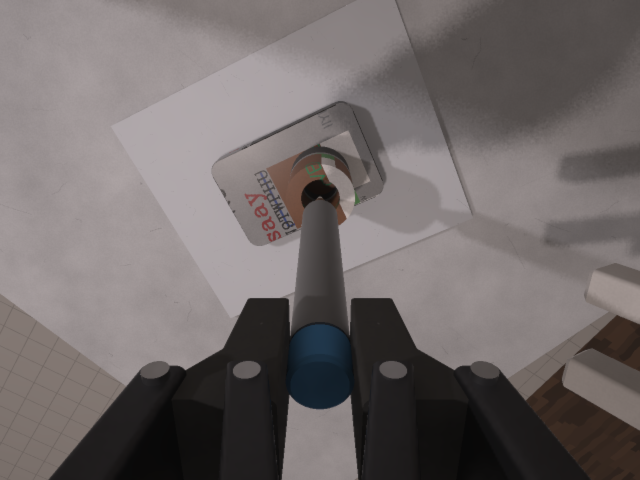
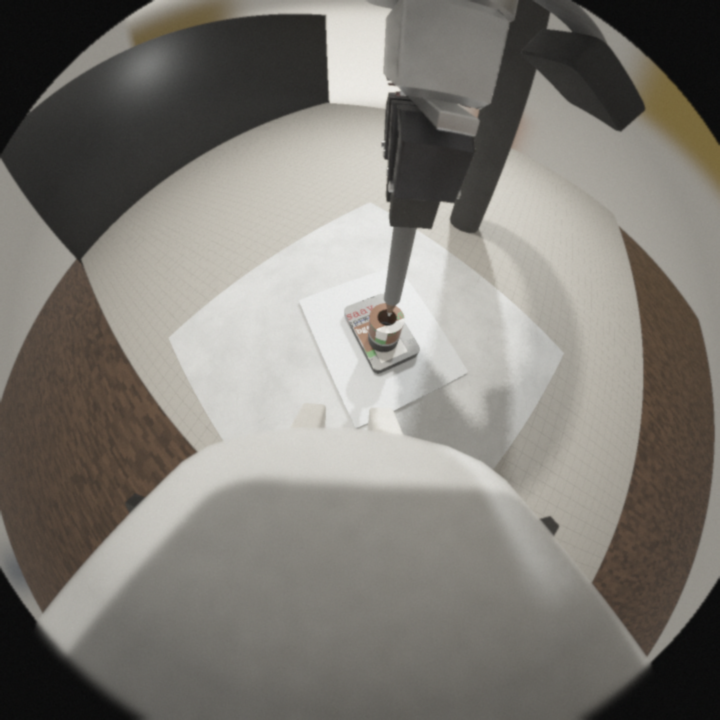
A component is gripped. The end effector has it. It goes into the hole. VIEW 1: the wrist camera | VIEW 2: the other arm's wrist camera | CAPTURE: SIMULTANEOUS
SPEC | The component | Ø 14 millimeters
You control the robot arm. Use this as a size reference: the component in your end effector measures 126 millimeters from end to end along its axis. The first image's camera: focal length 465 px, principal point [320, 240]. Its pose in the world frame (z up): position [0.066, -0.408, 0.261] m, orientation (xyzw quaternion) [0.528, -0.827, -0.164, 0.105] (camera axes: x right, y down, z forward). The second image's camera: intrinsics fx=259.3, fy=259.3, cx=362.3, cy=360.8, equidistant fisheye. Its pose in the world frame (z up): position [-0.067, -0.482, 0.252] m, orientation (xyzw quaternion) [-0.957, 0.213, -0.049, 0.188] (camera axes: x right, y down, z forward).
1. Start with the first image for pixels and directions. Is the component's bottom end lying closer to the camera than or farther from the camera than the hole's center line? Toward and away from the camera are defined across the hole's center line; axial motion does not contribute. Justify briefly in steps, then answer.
The first image: leading end at [320, 198], hole at [320, 198]
The second image: leading end at [389, 315], hole at [387, 317]
Let g be the gap along the axis, d the offset away from the first image's camera, and s the offset to the right in the first image
s ≈ -0.2 mm
In the first image it looks -0.2 mm out along the axis: 0.3 g + 0.95 d = -0.2
In the second image it looks 2.3 mm out along the axis: 0.54 g - 0.17 d - 0.82 s = 2.3
Solving: g = 3.5 mm, d = -1.3 mm
So: Closer
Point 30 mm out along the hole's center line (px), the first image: [320, 220]
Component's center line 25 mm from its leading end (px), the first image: [320, 216]
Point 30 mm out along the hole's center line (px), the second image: [390, 297]
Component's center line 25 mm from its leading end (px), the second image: [392, 298]
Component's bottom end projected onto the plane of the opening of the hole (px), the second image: [388, 317]
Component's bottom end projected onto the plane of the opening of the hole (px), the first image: [320, 195]
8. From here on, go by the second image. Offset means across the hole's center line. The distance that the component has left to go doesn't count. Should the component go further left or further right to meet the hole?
left
